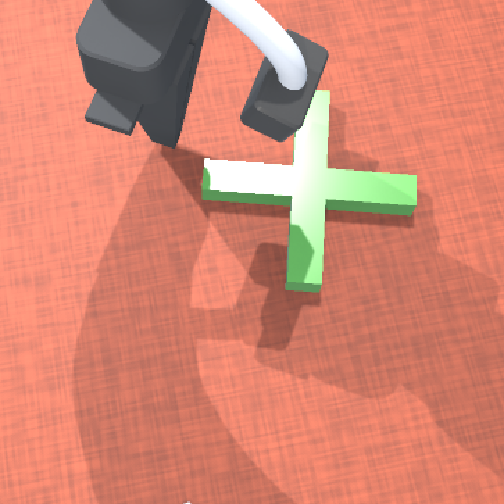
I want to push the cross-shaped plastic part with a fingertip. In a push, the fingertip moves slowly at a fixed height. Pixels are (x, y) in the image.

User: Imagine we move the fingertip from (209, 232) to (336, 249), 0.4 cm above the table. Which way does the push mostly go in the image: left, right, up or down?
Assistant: right

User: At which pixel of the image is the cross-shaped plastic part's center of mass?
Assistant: (308, 187)

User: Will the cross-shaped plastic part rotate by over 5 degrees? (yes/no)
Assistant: yes
